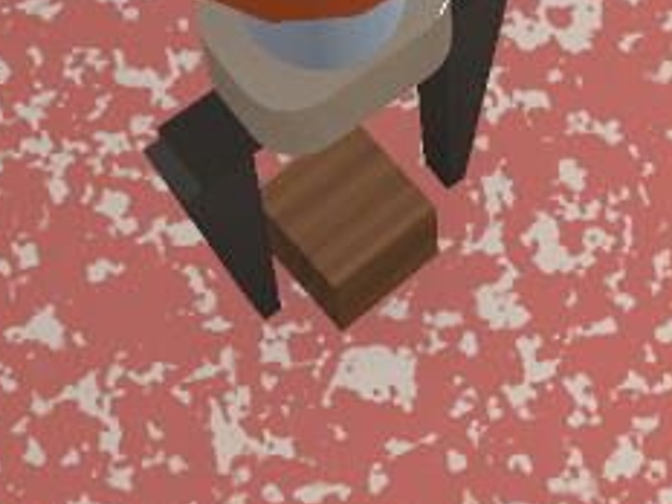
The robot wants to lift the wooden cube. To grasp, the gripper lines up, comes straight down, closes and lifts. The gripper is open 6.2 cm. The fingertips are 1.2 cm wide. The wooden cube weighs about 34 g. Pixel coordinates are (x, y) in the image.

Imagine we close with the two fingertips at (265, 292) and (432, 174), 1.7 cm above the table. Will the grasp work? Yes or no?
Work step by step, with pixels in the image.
Way in: clear.
The fingers overlap it by 2.1 cm from their tips.
Width at the pads: 3.8 cm
Once gripped, the pads press on it head-on.
Weight: about 34 g
Center of mass: (346, 224), 0.2 cm horizontally from the middle of where it's gripped
The pads can hold that.
Answer: Yes
